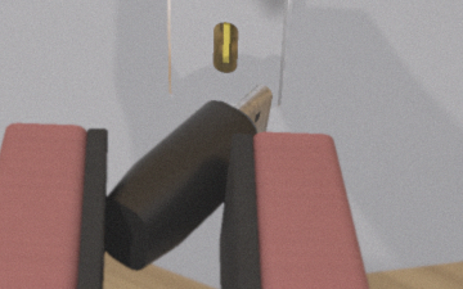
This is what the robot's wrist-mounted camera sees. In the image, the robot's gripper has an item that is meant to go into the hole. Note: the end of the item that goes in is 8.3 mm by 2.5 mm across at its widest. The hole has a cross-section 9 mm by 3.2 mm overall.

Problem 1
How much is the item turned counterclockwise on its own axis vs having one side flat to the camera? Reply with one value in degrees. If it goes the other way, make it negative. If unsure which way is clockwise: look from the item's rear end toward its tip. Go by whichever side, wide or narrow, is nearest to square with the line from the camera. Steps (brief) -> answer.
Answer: Across its tip, its midline runs from (253, 105) to (270, 114)
Square to the camera, that would run from (254, 102) to (268, 117)
So it's rolled about 28° counterclockwise
=> 28

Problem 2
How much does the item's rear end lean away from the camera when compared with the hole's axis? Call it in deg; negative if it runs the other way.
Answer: -5

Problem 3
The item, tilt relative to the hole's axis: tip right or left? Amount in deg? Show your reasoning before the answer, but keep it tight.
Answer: Tip at (261, 110)
20 mm back along its center line: (164, 198)
If it were straight, that would be at (242, 237)
The difference has a component of 84.2 px left
At about 8.96 px/mm, that's 84.2 / 8.96 = 9.4 mm
Its rear end leans asin(9.4 / 20) = 28° that way, so its tip points right
=> 28° right

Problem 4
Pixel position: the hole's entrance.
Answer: (225, 48)

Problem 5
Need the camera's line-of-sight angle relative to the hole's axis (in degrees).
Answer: 43

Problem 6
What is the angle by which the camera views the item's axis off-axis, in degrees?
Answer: 48

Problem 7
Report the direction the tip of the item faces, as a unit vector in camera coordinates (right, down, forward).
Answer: [0.61, -0.46, 0.65]

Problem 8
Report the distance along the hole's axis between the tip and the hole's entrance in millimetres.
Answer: 10.8 mm

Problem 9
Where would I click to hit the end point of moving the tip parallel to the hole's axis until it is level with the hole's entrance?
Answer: (270, 50)

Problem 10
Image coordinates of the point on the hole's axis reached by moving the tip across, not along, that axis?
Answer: (214, 107)
